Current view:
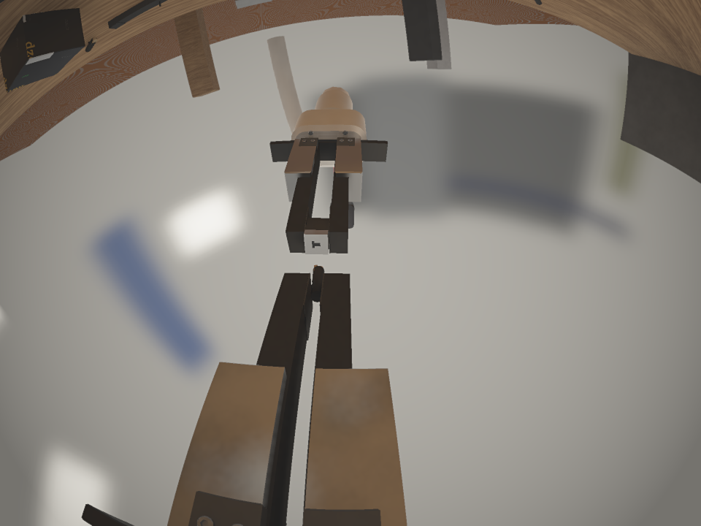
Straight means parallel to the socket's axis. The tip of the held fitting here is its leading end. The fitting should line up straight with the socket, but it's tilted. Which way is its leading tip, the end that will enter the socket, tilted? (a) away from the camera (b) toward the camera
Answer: a

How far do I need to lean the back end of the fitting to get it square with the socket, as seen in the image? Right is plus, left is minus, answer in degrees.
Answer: -2.2°

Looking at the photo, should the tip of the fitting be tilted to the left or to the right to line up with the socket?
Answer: To the right.

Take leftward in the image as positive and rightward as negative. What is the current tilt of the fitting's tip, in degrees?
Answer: 2.2°

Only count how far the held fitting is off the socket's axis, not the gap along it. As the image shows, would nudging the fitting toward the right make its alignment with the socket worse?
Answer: Yes
